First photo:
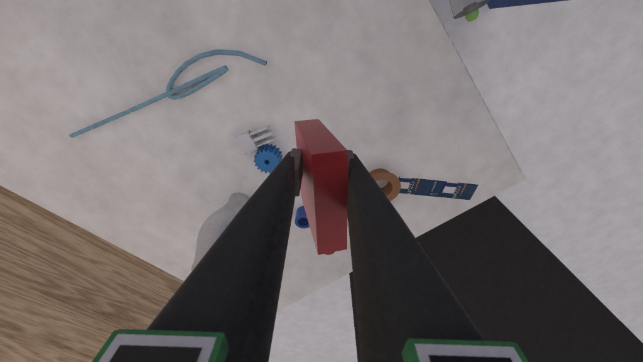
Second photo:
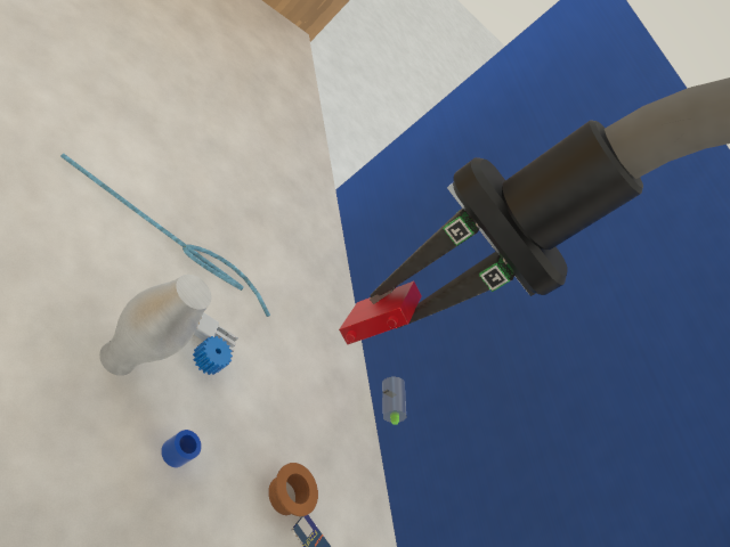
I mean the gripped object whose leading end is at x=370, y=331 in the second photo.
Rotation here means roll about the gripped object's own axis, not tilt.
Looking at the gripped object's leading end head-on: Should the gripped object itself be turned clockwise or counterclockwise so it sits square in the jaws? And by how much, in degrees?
Counterclockwise, 13 deg

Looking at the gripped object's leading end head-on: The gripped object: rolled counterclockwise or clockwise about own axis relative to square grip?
Clockwise

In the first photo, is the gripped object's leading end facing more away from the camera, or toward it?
Away
